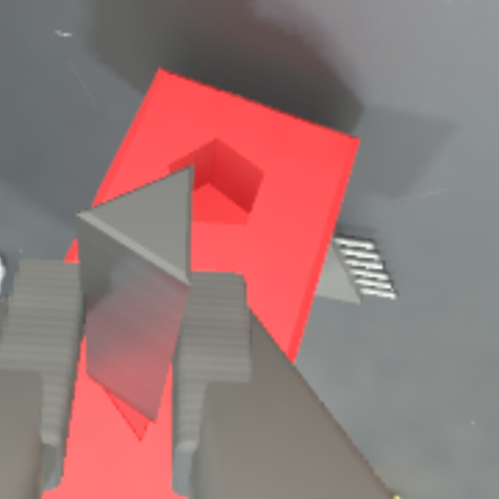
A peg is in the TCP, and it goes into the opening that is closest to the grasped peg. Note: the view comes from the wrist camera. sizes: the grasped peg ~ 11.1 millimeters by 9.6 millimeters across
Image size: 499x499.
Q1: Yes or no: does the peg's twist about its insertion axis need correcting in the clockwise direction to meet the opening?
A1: Yes
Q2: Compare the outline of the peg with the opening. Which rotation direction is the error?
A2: Counterclockwise
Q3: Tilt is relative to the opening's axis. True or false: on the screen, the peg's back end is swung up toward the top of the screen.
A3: True
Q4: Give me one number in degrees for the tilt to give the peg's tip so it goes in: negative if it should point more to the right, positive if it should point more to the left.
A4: -2°
